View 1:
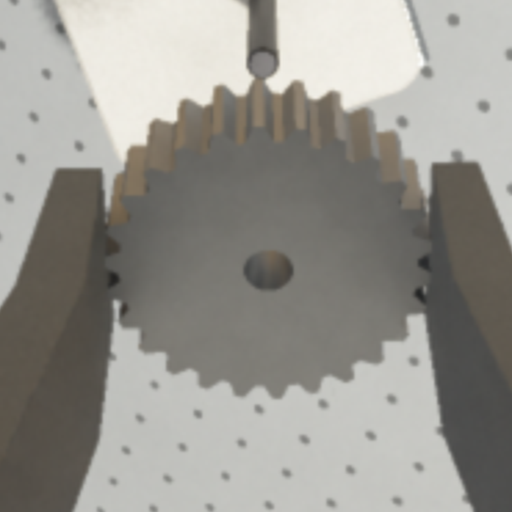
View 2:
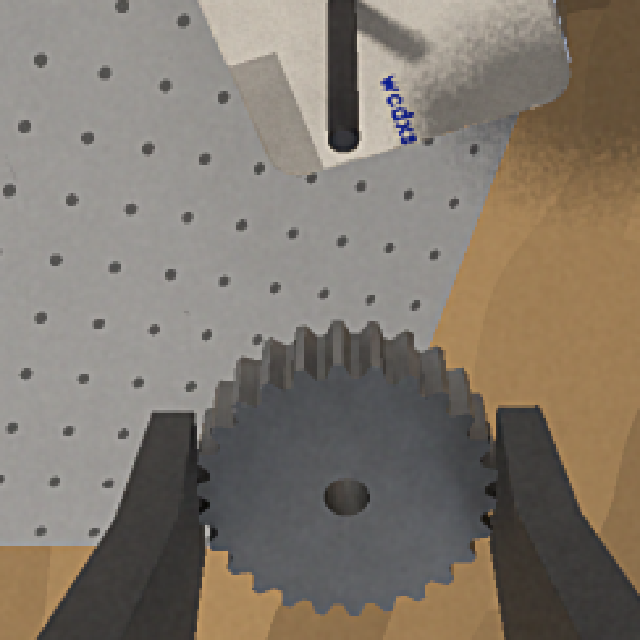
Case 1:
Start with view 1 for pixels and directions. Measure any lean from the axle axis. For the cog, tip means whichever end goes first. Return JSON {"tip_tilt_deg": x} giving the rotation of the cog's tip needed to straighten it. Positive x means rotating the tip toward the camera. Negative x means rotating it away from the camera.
{"tip_tilt_deg": -12}

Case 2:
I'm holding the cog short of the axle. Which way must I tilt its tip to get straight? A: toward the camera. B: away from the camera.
B

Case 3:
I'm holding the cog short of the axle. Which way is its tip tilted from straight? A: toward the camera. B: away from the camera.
A
